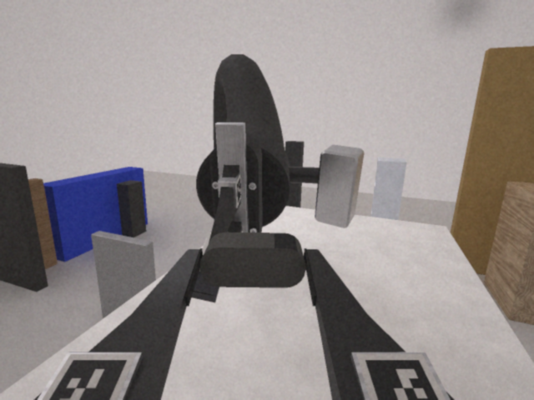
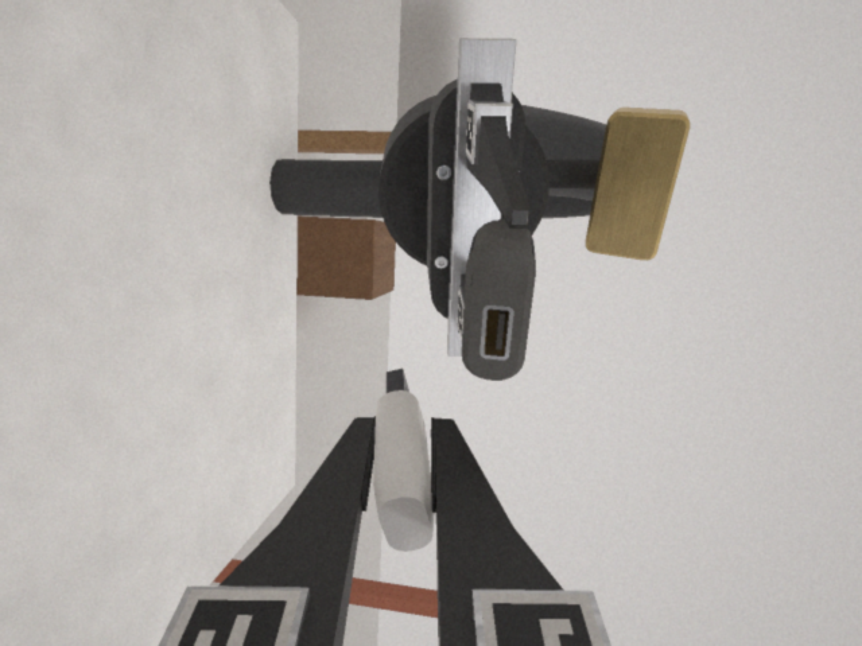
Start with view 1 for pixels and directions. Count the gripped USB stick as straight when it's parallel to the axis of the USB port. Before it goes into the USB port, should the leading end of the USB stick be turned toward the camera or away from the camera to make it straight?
toward
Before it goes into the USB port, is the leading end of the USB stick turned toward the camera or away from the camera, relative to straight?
away
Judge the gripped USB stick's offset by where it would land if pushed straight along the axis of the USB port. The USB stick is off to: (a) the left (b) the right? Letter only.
a
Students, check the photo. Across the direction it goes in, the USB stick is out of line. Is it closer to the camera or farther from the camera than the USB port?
Farther
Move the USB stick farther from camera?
No
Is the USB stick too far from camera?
Yes
